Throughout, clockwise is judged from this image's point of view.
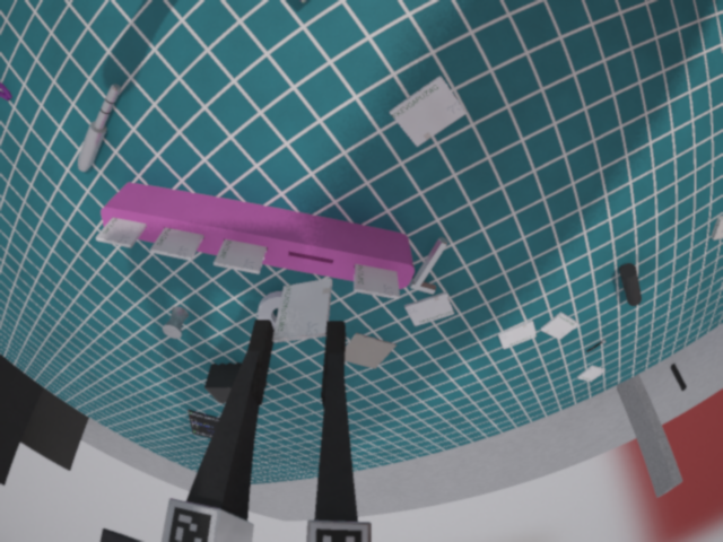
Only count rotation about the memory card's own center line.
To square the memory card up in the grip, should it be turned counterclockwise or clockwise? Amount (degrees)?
Clockwise, 14°

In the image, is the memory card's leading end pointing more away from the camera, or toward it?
Away
